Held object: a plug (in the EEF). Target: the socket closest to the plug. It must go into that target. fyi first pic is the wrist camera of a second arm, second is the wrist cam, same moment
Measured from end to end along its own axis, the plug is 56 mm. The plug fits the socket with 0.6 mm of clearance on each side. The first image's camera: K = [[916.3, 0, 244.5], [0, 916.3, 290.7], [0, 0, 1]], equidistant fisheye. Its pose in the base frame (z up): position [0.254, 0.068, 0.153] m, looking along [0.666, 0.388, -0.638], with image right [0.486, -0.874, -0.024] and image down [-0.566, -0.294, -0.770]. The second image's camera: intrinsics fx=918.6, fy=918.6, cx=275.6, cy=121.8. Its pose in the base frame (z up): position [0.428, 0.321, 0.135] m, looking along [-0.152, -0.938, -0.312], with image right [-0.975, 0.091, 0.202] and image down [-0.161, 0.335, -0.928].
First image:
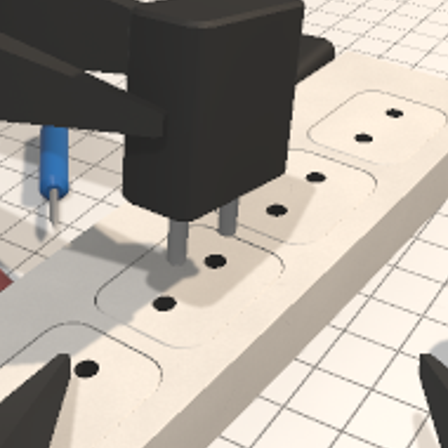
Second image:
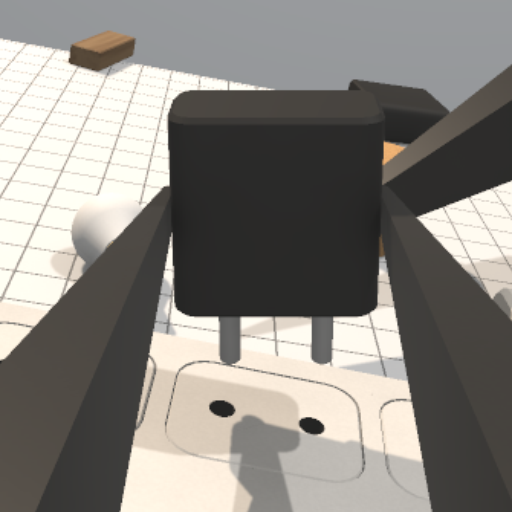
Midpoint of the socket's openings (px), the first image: (190, 281)
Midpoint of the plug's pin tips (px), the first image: (202, 247)
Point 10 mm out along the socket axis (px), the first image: (187, 247)
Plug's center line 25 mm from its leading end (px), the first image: (210, 143)
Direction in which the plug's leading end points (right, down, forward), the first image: [-0.09, 0.86, 0.50]
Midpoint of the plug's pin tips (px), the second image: (276, 359)
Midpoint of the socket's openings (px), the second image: (267, 417)
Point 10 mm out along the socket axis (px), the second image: (276, 376)
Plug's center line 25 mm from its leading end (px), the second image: (276, 251)
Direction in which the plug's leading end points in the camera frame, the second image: [0.00, 0.95, 0.32]
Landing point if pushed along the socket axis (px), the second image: (265, 405)
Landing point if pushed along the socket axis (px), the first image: (204, 286)
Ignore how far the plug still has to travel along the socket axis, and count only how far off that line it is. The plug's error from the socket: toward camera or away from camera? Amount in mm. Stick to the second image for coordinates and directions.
Away from camera, 3.8 mm.
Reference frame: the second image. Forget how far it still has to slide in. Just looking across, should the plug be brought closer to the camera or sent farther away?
closer
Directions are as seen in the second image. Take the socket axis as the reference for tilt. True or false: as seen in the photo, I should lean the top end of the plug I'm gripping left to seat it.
False
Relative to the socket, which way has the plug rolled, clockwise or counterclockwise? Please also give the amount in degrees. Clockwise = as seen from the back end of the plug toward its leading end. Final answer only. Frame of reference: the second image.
2° counterclockwise
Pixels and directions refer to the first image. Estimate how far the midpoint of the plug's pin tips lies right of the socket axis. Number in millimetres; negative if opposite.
+3.3
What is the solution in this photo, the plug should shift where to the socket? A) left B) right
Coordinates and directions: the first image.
A
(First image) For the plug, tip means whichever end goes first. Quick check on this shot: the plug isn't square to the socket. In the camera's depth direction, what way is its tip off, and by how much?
Toward the camera, 9°
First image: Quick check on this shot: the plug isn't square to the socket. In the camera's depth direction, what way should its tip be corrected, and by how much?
Away from the camera, 9°
